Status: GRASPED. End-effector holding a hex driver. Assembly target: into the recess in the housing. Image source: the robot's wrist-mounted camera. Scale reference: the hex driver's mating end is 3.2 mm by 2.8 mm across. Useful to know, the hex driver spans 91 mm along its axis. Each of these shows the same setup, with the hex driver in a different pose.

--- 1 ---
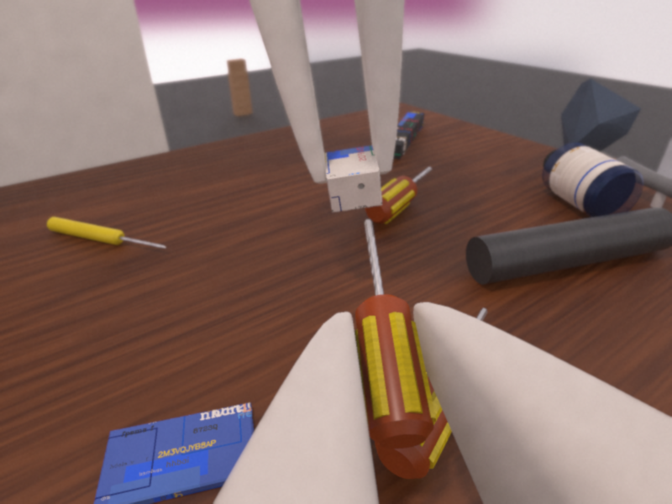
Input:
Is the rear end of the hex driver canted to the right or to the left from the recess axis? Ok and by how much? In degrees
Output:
2° left
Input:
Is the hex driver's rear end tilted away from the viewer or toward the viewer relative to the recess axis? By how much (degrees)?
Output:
11° away
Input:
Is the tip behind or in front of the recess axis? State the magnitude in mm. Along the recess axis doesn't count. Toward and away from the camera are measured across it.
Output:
2.6 mm behind
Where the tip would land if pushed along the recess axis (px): (361, 190)

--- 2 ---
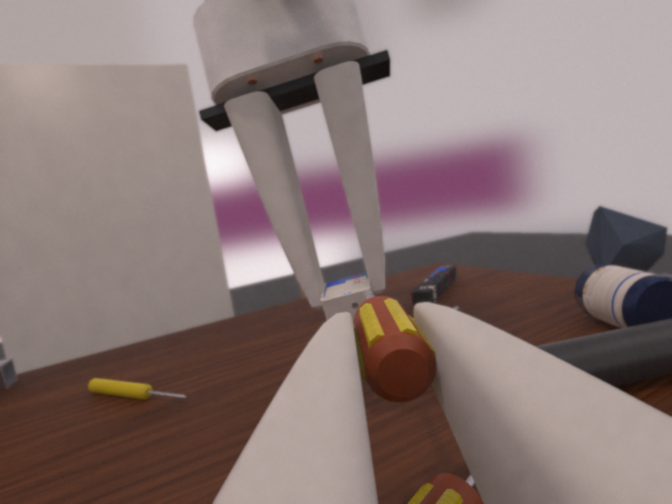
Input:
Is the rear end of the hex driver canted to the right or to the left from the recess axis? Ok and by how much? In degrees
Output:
5° right
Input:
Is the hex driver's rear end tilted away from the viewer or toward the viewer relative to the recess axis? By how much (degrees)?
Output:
6° toward
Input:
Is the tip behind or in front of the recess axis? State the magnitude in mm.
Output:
7.1 mm in front
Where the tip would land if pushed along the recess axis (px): (367, 291)

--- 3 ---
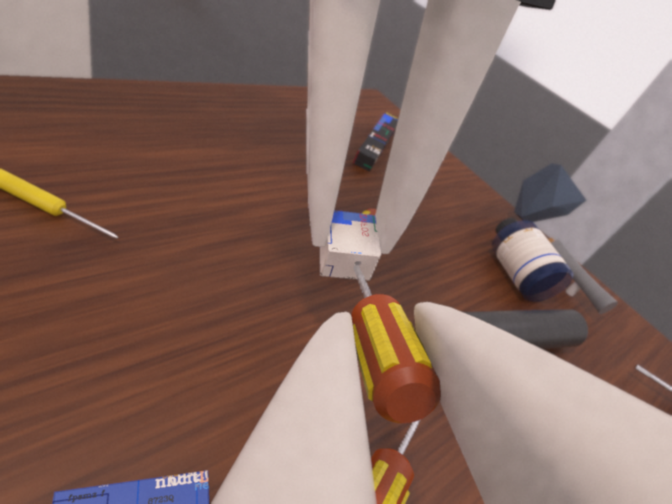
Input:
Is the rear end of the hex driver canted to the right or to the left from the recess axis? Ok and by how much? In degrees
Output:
7° right
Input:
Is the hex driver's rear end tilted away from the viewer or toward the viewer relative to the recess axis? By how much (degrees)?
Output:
27° toward
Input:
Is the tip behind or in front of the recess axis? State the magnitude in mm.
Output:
0.3 mm in front
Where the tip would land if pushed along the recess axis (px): (355, 263)

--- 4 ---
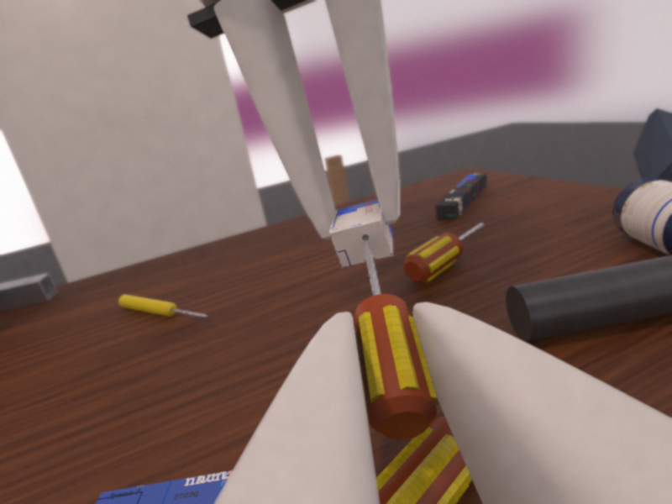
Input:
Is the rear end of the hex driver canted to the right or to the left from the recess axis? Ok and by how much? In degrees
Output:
10° right
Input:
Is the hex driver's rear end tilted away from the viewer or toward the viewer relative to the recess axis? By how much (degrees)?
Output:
7° away
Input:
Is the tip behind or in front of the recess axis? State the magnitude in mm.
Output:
1.4 mm behind
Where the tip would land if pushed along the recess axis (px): (366, 240)

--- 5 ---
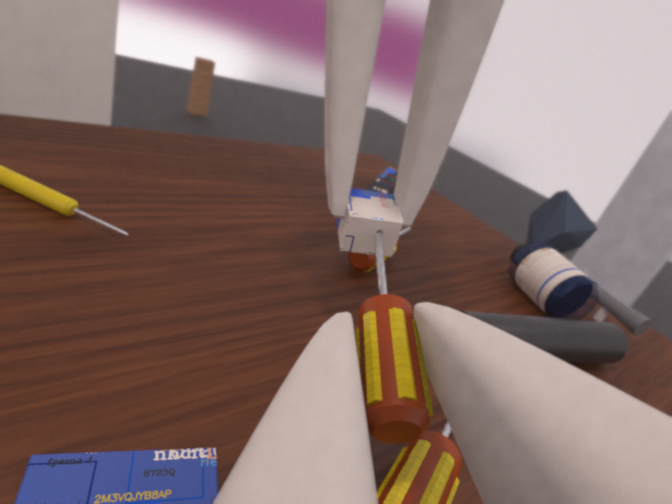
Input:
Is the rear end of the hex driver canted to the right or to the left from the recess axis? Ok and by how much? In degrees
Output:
5° left
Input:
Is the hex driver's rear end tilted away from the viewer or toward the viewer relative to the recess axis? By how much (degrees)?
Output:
4° away
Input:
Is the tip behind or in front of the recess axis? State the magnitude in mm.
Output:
0.4 mm in front
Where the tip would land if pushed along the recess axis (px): (376, 232)
